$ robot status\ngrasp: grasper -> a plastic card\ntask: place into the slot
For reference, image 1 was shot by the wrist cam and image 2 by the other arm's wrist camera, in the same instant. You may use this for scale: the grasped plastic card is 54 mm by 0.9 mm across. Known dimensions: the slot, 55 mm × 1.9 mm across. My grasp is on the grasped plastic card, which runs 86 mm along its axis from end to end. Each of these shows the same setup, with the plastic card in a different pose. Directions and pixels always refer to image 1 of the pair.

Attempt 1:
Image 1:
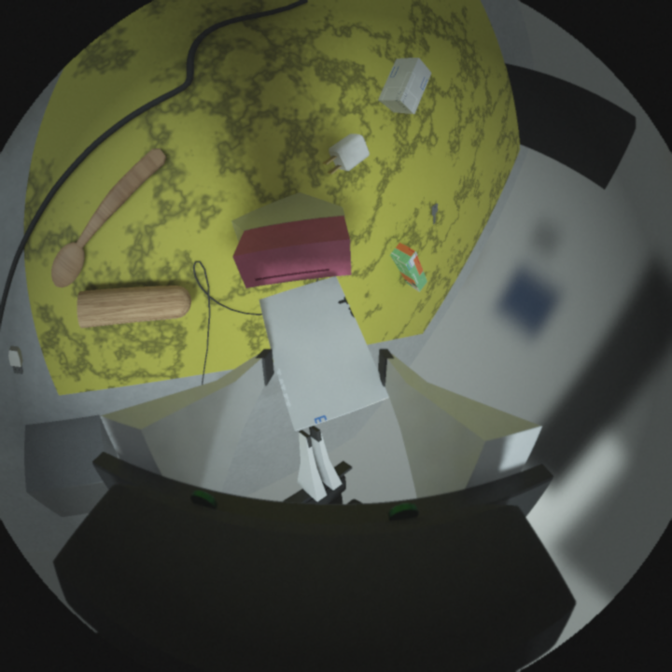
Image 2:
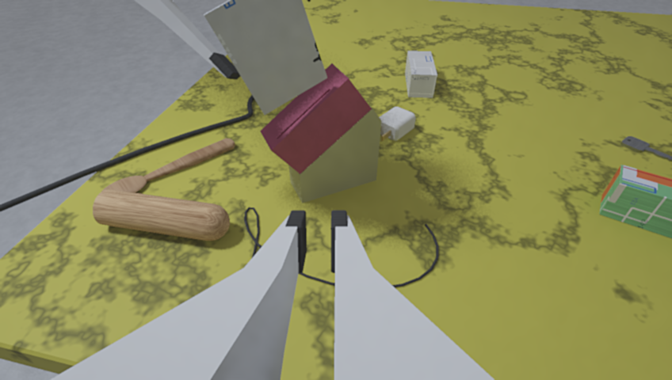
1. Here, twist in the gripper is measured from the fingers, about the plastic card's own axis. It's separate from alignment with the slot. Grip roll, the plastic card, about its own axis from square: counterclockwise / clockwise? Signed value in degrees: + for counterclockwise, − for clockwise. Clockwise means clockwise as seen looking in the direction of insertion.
0
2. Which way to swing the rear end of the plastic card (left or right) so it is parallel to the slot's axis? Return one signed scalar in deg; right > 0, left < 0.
-17
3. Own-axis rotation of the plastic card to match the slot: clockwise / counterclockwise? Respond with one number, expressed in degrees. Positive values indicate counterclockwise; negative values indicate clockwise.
1
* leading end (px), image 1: (297, 287)
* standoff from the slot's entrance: 15.4 mm

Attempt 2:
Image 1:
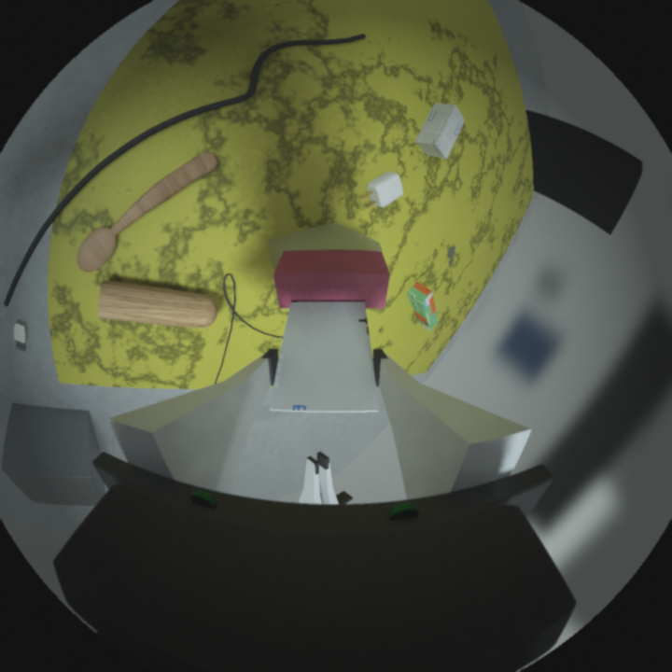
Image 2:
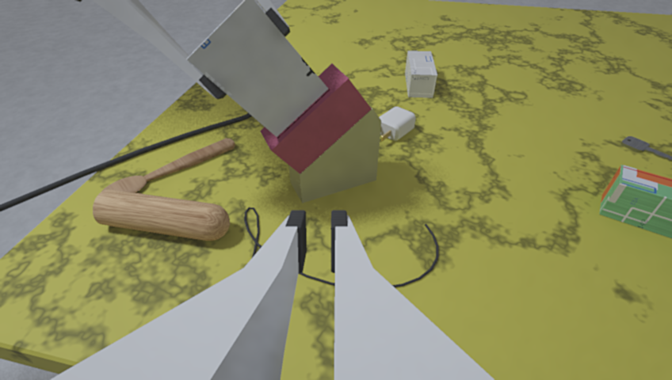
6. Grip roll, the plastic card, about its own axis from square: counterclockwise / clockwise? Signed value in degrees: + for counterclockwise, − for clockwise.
0
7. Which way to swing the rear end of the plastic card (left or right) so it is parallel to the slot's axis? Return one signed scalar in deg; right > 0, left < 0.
0
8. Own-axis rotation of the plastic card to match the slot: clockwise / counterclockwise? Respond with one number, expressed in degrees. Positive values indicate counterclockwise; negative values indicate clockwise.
0
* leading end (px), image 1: (327, 302)
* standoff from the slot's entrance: 1.1 mm
